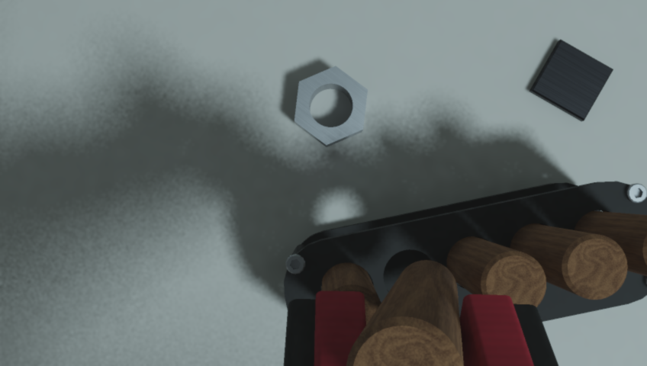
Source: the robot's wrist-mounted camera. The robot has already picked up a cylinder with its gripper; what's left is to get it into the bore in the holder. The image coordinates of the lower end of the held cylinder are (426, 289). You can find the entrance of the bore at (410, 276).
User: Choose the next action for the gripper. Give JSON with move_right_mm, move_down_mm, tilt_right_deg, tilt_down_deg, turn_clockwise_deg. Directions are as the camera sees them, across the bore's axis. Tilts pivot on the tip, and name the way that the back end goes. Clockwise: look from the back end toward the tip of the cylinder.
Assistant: {"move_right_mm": -0.7, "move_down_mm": 0.4, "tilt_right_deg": 10, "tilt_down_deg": 1, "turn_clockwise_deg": 0}
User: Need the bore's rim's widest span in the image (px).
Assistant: 54
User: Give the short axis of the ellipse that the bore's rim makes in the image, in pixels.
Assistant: 53
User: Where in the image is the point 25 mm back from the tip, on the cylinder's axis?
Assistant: (423, 303)
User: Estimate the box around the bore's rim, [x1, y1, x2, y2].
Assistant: [383, 249, 437, 303]
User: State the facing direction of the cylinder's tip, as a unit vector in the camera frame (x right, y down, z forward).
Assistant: [0.18, 0.03, 0.98]
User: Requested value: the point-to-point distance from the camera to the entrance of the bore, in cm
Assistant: 21.9 cm
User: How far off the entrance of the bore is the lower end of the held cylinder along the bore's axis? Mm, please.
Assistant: Can't tell exactly when looking along the axis: probably 19 to 42 mm. A side view would help.
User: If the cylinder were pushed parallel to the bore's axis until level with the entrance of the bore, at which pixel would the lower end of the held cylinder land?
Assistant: (412, 275)
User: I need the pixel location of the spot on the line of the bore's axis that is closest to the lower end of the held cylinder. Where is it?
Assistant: (424, 291)
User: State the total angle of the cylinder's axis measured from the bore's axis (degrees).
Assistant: 10
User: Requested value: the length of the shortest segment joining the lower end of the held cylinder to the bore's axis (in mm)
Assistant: 1
